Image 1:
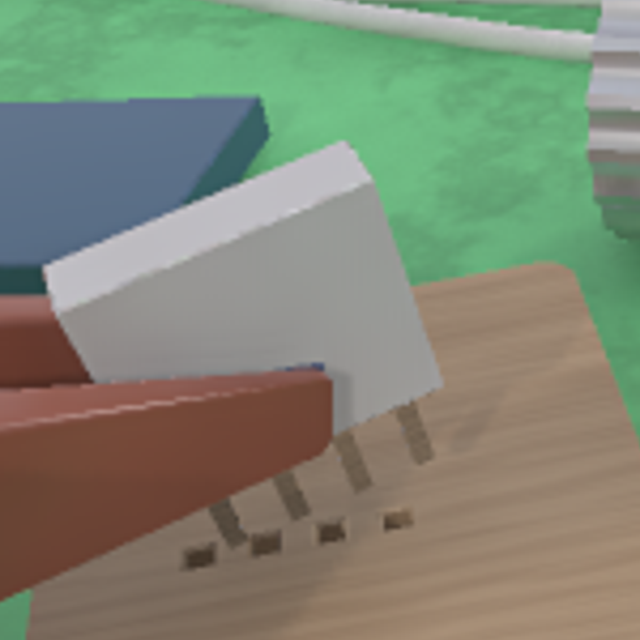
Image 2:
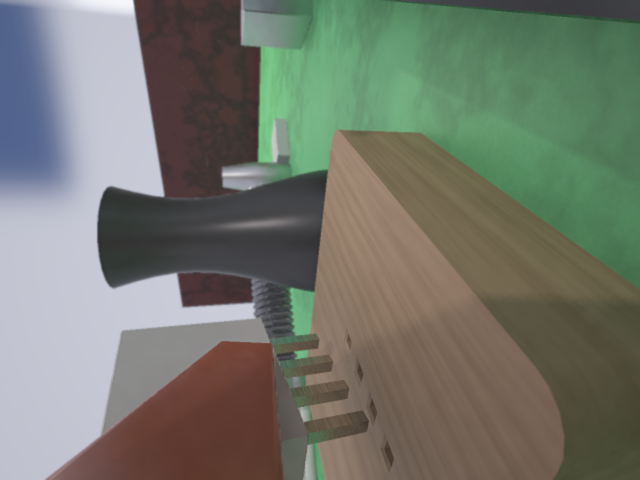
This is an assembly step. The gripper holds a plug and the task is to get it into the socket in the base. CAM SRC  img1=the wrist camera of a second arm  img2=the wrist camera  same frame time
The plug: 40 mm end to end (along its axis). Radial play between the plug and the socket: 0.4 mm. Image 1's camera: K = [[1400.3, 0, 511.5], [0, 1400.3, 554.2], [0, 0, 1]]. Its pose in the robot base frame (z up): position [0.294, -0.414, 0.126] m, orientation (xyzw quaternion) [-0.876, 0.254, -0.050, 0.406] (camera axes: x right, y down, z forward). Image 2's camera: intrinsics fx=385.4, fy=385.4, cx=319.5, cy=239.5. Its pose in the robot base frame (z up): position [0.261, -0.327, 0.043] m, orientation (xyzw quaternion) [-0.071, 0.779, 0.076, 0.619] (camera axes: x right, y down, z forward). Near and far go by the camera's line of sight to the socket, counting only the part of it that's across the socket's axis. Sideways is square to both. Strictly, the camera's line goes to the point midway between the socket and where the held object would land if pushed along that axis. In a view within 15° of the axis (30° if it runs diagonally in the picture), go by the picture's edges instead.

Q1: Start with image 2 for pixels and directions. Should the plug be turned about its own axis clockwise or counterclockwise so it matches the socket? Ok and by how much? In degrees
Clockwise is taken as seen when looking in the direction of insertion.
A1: 12° clockwise
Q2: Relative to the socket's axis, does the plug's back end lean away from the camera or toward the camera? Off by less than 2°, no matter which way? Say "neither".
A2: Toward
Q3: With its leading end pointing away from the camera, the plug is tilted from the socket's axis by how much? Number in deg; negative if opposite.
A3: +8
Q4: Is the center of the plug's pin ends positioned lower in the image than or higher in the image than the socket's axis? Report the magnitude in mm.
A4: 3.1 mm higher
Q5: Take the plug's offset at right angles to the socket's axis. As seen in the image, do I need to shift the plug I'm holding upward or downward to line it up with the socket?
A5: downward
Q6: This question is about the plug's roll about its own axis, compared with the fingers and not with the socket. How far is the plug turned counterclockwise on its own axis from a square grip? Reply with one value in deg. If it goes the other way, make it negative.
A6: -9
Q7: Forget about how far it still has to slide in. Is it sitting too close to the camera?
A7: No
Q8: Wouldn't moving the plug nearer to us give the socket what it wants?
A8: Yes
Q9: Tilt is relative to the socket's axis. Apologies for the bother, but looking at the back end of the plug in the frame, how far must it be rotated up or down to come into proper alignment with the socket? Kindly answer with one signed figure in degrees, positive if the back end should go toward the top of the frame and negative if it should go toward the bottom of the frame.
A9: +2°
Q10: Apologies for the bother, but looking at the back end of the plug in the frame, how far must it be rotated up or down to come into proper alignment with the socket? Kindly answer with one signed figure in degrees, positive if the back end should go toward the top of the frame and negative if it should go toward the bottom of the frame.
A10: +2°
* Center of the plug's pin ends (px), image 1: x=330, y=497
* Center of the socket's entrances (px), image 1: x=297, y=536
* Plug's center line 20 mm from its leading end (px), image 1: x=273, y=371
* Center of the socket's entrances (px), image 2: x=364, y=389
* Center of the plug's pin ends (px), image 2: x=337, y=375
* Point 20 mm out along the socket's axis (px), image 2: x=256, y=403
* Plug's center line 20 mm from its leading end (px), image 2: x=234, y=391
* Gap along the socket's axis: 3.8 mm
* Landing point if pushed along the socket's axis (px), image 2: x=356, y=373
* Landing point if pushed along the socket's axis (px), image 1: x=337, y=521
